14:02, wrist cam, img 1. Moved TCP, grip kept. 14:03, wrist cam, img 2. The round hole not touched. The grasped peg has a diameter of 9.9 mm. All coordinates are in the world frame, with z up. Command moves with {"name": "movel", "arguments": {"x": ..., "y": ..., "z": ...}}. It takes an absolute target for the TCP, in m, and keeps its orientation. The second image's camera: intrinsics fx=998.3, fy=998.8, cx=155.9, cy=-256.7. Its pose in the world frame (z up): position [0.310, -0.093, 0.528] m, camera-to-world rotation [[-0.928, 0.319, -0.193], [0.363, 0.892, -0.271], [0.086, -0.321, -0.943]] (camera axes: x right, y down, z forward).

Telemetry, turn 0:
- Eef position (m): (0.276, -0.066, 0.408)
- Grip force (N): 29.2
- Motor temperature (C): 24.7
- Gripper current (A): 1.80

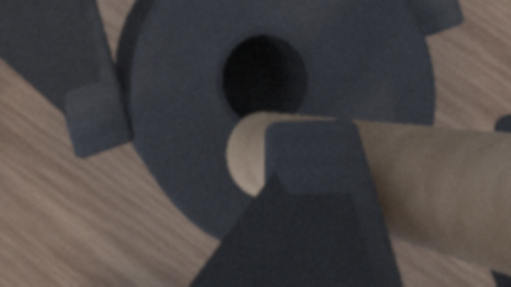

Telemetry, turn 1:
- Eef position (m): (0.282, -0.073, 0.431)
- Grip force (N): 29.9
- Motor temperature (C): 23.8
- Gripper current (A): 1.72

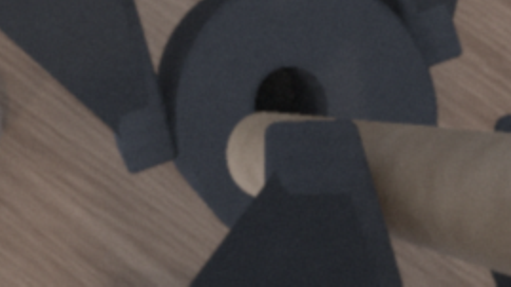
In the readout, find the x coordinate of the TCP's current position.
0.282
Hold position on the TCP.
{"name": "movel", "arguments": {"x": 0.282, "y": -0.073, "z": 0.431}}
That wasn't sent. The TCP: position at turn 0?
(0.276, -0.066, 0.408)
